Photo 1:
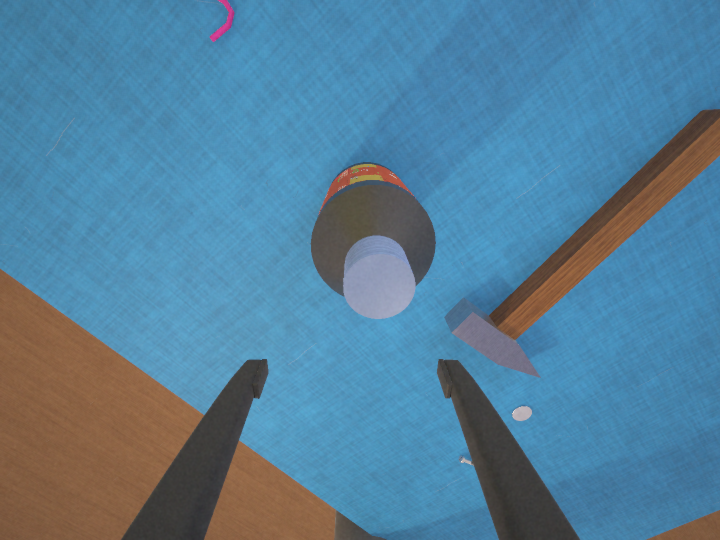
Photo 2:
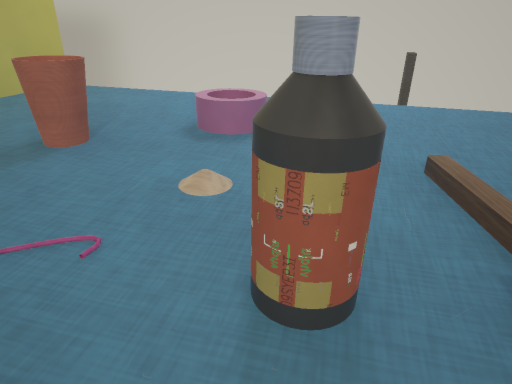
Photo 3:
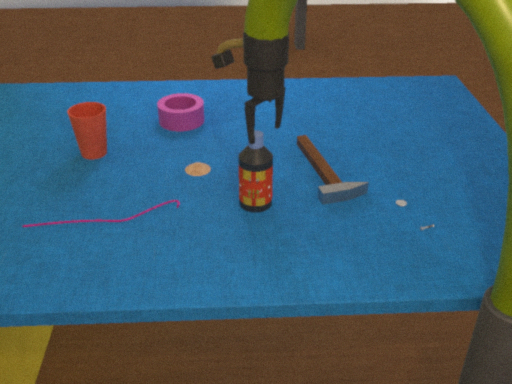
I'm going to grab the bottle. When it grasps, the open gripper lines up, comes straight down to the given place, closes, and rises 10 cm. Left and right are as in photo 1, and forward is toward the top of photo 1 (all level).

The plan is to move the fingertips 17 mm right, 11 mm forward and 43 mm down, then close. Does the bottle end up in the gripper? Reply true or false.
false
